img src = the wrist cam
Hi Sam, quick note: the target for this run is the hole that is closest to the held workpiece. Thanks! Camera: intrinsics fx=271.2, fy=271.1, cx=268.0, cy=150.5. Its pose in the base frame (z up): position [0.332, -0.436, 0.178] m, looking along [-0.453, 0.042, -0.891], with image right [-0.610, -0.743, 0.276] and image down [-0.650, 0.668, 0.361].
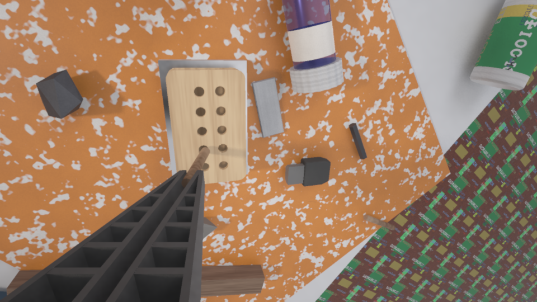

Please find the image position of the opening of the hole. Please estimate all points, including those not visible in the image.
(203, 150)
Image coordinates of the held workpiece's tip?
(205, 151)
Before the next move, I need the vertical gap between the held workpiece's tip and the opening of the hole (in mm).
3.1 mm
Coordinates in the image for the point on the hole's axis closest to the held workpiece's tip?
(203, 151)
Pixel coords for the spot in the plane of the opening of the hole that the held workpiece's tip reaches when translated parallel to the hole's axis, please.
(205, 149)
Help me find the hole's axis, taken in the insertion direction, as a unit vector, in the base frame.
[0.00, 0.00, -1.00]
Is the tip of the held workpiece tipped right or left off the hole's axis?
Right
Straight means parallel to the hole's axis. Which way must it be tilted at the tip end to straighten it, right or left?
left
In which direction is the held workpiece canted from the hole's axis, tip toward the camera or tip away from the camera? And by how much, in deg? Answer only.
Away, 1.5°
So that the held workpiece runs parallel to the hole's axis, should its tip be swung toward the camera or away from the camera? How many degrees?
Toward, 1.5°
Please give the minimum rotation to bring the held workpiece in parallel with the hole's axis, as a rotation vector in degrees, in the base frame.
[12, -10, 0]
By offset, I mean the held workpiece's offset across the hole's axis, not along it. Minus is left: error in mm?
1.1 mm
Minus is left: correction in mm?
-1.1 mm
